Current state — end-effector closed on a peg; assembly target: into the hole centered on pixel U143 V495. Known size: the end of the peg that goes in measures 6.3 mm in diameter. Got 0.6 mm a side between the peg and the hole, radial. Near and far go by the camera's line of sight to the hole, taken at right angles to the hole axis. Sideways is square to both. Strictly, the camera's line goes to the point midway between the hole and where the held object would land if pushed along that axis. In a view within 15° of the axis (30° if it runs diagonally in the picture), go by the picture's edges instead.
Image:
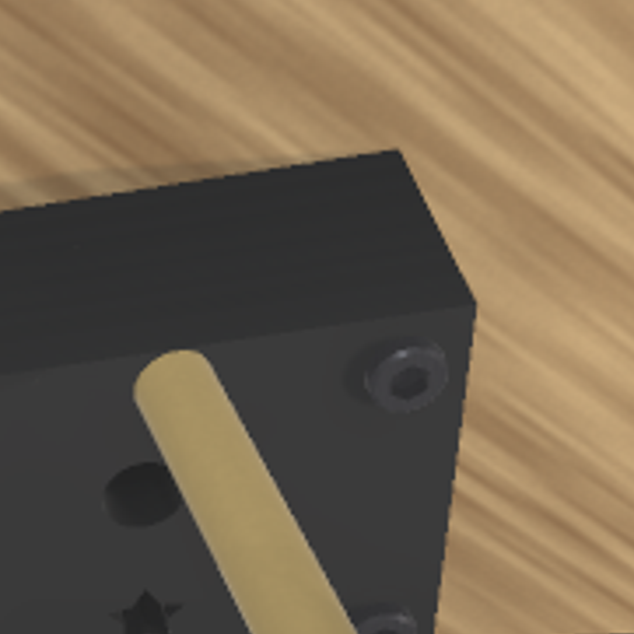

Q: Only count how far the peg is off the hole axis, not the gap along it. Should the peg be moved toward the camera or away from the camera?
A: away from the camera
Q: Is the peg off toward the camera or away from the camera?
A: toward the camera
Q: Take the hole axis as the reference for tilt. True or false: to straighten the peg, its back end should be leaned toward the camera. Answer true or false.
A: true
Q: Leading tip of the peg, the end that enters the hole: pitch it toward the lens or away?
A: Away
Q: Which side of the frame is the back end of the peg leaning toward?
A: Right
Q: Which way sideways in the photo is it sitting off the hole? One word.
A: right
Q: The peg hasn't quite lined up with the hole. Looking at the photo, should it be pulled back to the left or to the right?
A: It should be pulled back to the left.
